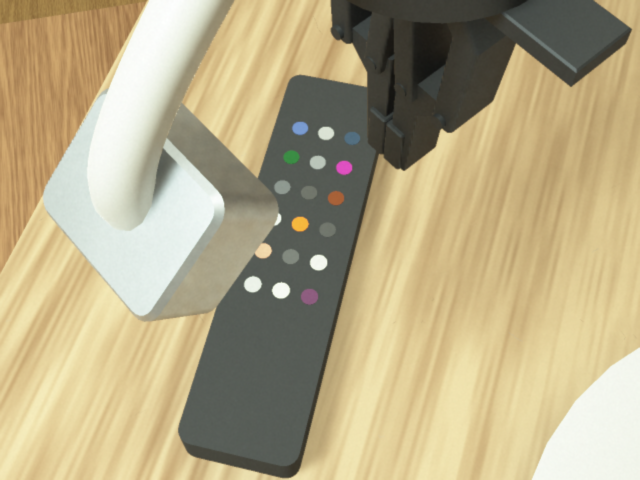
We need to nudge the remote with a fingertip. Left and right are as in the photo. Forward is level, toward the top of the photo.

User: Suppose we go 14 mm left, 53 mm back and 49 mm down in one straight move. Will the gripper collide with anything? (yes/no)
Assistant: no
